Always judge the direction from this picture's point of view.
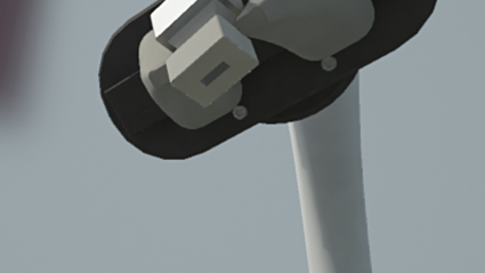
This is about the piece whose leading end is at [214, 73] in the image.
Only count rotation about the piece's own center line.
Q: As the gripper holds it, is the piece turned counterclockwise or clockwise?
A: counterclockwise
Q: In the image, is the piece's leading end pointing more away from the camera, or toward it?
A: toward
